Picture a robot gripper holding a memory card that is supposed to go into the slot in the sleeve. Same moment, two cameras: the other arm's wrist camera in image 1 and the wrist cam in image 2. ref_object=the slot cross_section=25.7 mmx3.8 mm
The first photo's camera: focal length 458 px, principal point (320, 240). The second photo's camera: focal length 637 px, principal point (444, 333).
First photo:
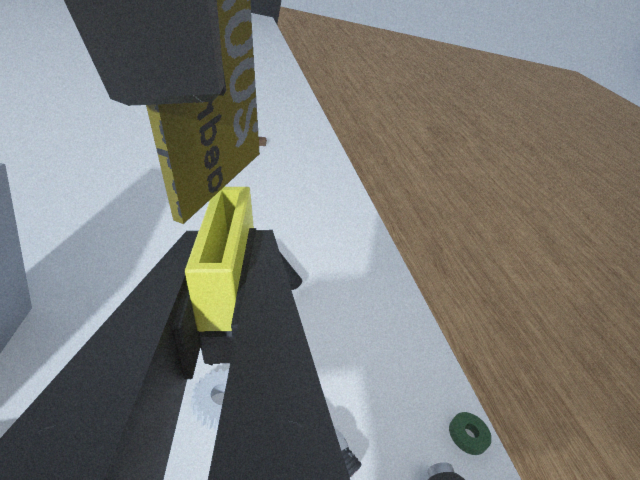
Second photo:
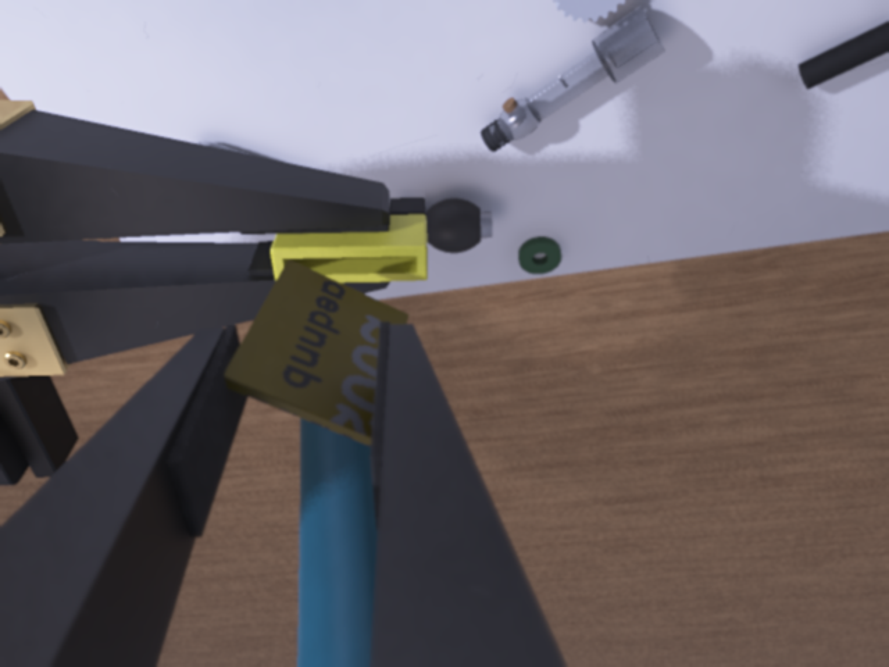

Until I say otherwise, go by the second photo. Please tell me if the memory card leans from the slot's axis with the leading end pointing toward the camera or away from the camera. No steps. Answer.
toward
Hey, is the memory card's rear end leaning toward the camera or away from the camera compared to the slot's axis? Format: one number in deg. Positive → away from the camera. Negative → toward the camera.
3
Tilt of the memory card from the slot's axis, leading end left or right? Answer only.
right
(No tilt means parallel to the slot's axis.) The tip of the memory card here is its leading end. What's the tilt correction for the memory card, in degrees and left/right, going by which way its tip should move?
8° left
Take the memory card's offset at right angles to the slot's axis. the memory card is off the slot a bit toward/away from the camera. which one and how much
away, 1 mm
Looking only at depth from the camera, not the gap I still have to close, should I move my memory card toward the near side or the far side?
Toward the near side.
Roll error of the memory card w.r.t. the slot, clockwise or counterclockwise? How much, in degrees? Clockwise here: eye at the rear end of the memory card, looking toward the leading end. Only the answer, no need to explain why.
clockwise, 26 degrees
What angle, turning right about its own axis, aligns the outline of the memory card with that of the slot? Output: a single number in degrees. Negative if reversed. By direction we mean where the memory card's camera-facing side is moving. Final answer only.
-26
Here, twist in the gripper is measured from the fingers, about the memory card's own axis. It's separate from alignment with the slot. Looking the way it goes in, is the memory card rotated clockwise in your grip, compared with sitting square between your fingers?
Yes
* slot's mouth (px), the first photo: (221, 222)
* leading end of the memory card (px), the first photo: (220, 185)
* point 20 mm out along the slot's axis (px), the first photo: (207, 119)
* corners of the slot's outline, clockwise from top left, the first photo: (221, 190), (239, 189), (221, 262), (198, 263)
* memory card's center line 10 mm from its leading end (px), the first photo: (214, 135)
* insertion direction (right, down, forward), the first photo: [0.00, 0.83, 0.56]
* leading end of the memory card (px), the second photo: (348, 290)
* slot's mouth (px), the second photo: (350, 265)
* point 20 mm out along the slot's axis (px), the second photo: (342, 325)
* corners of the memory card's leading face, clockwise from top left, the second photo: (288, 258), (409, 313), (404, 321), (285, 266)
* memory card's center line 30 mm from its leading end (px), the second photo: (304, 404)
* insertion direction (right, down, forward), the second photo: [-0.05, -0.59, 0.81]
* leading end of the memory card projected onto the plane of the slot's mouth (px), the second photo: (351, 269)
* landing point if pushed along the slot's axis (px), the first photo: (225, 221)
